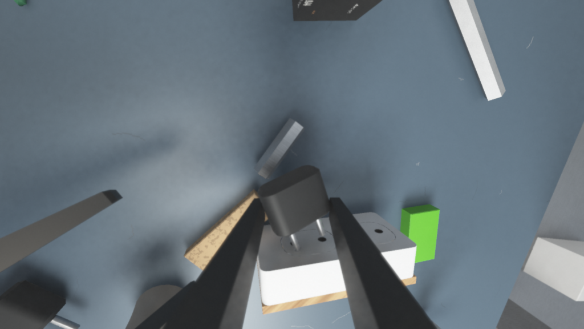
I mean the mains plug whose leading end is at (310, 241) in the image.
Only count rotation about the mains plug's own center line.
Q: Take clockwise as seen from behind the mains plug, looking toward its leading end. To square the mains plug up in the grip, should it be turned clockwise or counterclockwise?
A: Clockwise
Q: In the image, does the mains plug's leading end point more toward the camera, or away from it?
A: Away
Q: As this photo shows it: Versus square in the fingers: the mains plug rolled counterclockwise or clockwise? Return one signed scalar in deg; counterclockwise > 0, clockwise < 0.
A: 26.6
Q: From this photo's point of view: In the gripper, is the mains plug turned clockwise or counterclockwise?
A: Counterclockwise
